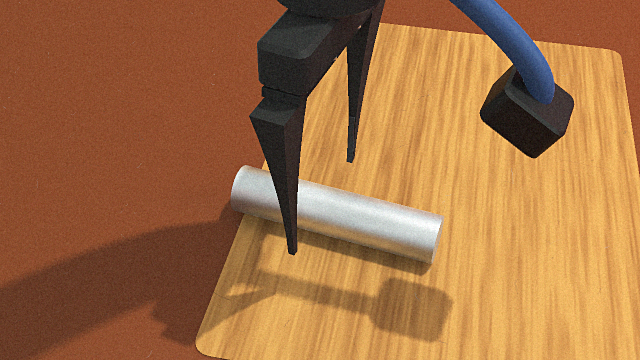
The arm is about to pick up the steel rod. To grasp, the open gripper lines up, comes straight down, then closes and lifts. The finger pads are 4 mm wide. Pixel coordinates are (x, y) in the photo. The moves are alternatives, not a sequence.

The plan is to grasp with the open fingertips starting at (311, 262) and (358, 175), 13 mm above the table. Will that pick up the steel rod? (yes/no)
yes

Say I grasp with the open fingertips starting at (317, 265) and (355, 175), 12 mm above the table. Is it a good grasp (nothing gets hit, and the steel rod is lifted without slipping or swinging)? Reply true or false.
true

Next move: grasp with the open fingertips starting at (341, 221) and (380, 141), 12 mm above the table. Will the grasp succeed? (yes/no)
no

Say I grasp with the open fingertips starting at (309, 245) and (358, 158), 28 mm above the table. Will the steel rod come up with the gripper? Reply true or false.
false

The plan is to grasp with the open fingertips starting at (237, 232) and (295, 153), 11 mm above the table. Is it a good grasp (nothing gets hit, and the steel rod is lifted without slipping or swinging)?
No

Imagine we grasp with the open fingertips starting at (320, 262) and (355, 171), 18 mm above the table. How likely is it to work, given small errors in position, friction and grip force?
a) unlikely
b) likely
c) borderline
c

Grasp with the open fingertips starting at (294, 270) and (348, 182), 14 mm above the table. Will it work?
Yes
